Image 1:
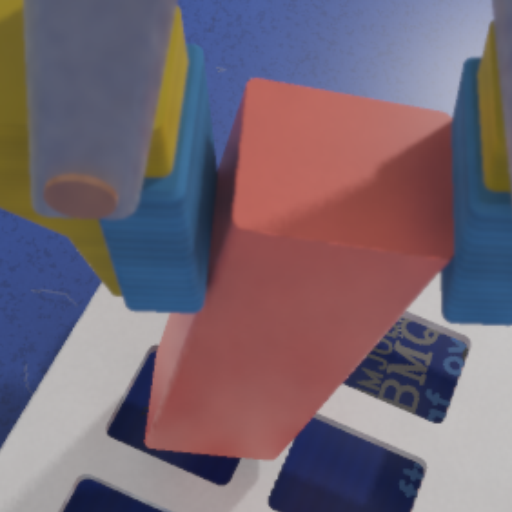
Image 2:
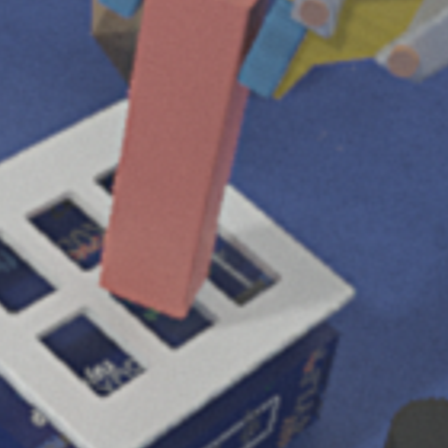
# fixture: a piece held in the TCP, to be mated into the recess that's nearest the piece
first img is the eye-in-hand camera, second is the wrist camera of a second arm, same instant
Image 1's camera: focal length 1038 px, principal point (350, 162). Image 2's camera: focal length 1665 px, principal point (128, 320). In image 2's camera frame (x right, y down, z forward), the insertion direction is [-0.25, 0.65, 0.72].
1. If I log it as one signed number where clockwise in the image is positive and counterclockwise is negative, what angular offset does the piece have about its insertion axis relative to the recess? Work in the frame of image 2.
-20°
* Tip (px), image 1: (216, 403)
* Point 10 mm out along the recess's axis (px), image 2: (178, 269)
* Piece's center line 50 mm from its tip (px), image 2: (198, 48)
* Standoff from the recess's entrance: 4.2 mm
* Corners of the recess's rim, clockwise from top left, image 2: (105, 291), (154, 261), (222, 320), (173, 353)
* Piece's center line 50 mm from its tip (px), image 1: (307, 242)
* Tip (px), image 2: (152, 282)
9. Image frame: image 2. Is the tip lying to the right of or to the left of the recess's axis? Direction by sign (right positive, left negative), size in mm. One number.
-3.6
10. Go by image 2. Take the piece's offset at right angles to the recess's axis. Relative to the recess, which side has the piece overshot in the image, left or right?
Left
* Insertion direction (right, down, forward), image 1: [-0.13, 0.53, 0.84]
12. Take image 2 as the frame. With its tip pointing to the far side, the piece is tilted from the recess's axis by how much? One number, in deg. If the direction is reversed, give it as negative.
-4
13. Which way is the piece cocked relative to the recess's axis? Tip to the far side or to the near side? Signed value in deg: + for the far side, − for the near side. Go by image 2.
-4
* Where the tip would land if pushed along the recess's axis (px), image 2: (146, 297)
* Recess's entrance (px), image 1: (188, 412)
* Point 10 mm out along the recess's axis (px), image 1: (187, 385)
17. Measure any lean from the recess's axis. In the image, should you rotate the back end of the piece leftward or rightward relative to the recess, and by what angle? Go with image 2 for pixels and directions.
Rightward, 8°
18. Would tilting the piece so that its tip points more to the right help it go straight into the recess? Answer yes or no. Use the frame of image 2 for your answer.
no
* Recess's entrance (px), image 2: (163, 306)
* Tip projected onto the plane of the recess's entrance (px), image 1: (216, 414)
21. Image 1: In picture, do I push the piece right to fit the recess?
No
